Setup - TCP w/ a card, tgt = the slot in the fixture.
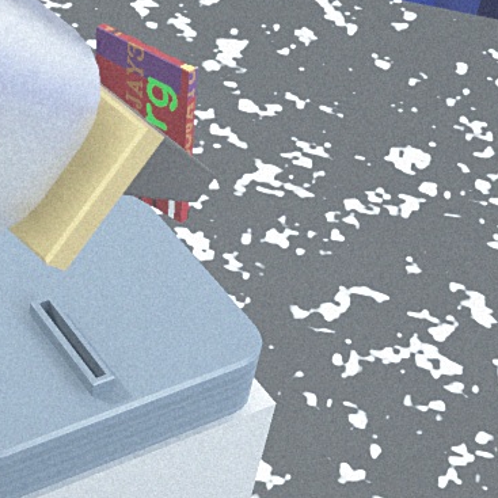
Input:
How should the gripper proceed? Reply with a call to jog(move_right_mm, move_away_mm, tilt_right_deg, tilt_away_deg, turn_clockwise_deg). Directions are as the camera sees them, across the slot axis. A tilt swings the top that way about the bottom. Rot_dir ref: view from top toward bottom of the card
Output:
jog(-9.5, 3.9, 6, -8, 12)
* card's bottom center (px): (139, 196)
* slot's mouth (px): (71, 338)
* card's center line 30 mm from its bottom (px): (145, 56)
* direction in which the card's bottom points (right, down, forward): [0.01, 0.80, 0.60]
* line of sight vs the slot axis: 45°
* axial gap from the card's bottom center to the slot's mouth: 45.3 mm
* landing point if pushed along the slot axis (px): (114, 357)
